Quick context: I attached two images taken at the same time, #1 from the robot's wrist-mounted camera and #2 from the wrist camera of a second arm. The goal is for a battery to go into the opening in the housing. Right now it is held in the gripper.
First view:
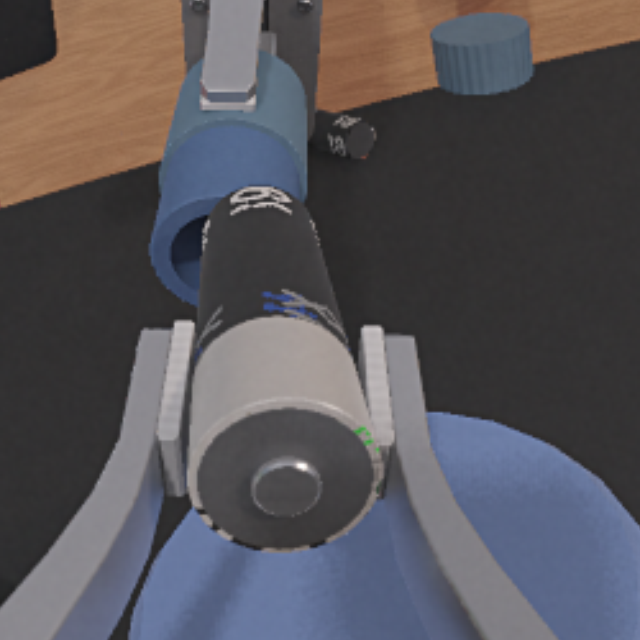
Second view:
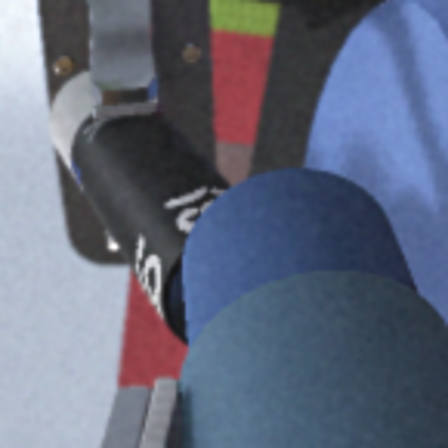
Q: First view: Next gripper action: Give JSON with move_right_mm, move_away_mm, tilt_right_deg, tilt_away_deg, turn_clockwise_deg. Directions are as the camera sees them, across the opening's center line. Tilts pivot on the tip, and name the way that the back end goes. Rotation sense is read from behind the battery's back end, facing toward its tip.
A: {"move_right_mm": -5.5, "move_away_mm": 7.4, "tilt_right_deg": -3, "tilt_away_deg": 17, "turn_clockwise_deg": 0}
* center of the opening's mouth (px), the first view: (224, 257)
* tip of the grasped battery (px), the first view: (259, 238)
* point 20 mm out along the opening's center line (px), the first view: (215, 339)
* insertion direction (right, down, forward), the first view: [-0.01, -0.62, 0.78]
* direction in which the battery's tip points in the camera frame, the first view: [-0.09, -0.37, 0.93]
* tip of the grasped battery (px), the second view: (231, 291)
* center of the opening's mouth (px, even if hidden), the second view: (289, 261)
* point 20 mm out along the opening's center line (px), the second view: (270, 179)
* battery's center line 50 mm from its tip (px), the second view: (120, 147)
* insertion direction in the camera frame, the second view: [0.21, 0.57, -0.79]
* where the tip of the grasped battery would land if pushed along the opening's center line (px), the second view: (233, 307)
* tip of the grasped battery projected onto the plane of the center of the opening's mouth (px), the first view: (259, 225)
